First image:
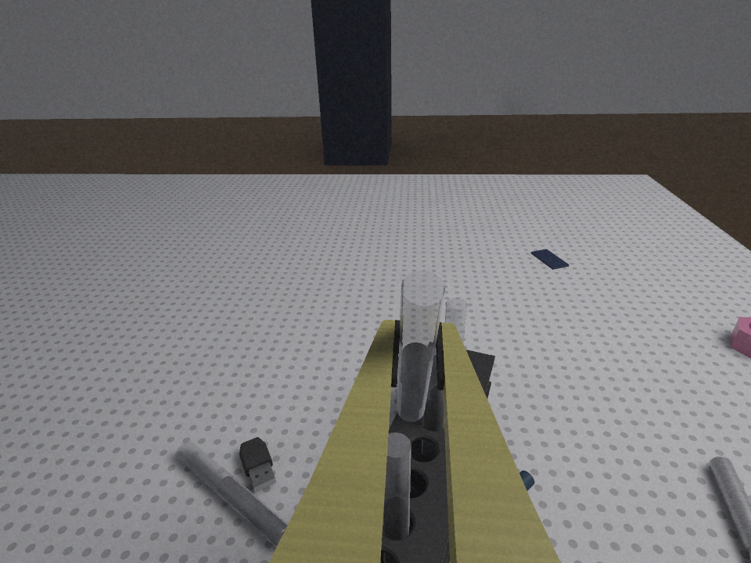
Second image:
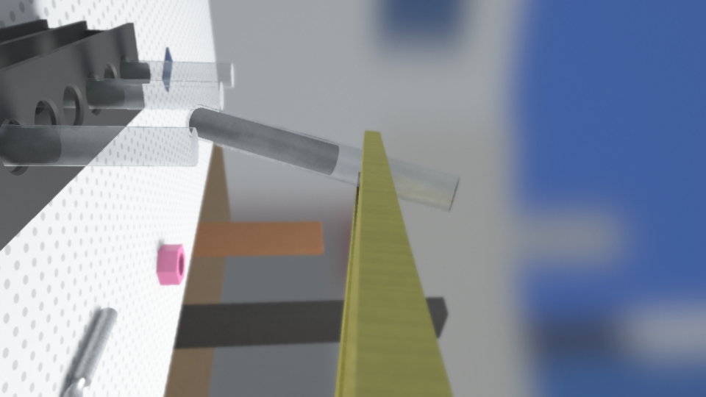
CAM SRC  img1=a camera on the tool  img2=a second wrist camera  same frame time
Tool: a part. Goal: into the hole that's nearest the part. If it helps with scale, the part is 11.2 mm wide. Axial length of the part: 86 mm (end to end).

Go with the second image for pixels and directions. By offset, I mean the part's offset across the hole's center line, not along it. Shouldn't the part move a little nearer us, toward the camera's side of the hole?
Yes

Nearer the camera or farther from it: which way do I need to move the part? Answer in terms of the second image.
Nearer the camera.

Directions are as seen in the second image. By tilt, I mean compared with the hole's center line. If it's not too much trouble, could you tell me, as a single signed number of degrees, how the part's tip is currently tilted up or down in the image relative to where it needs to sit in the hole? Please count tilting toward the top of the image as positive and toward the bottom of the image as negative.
+14.0°

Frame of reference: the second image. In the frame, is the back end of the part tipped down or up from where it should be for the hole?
down

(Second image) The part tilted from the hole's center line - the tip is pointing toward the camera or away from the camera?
away

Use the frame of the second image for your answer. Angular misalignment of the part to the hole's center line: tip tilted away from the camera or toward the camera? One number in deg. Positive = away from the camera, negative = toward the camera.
+18.5
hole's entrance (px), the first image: (410, 482)
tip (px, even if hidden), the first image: (410, 409)
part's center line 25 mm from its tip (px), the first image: (413, 384)
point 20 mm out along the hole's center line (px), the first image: (411, 452)
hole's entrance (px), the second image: (48, 124)
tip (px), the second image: (194, 120)
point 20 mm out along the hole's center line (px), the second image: (116, 125)
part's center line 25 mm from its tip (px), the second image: (265, 140)
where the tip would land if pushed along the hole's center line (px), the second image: (50, 118)
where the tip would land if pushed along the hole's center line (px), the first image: (409, 477)
